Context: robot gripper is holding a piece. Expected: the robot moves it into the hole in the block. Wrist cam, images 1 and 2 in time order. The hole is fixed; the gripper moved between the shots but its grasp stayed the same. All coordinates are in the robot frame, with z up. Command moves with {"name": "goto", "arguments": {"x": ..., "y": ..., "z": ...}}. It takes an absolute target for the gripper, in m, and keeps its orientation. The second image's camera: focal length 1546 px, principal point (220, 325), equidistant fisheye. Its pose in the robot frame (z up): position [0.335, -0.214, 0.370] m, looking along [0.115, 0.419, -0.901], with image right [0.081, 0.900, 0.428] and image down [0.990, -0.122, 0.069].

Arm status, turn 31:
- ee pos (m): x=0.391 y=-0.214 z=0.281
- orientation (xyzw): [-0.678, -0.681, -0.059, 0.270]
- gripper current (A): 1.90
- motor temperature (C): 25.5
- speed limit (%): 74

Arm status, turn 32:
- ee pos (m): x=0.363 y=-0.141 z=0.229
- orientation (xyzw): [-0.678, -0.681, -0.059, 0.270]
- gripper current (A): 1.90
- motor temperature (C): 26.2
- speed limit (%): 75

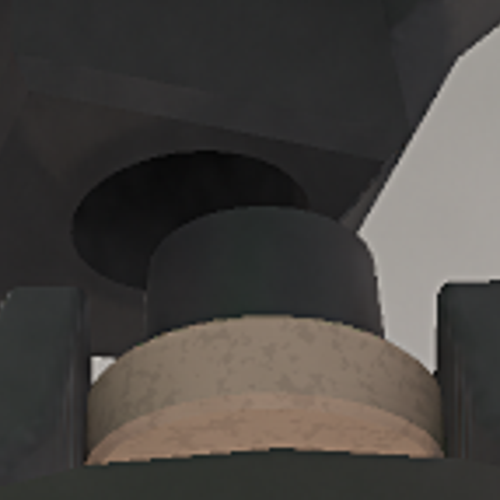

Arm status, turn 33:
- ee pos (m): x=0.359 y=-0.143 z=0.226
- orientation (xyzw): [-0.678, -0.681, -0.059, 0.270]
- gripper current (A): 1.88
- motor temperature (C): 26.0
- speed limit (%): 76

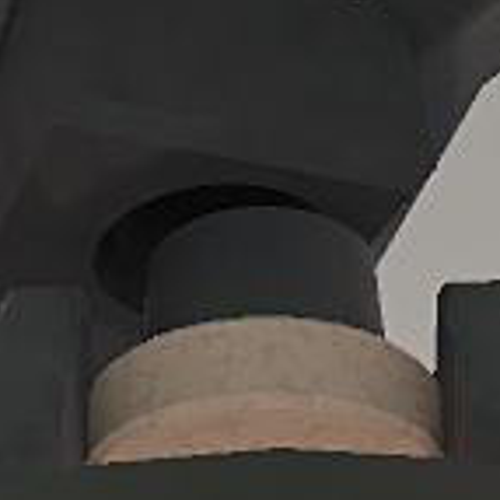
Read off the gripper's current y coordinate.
-0.143 m
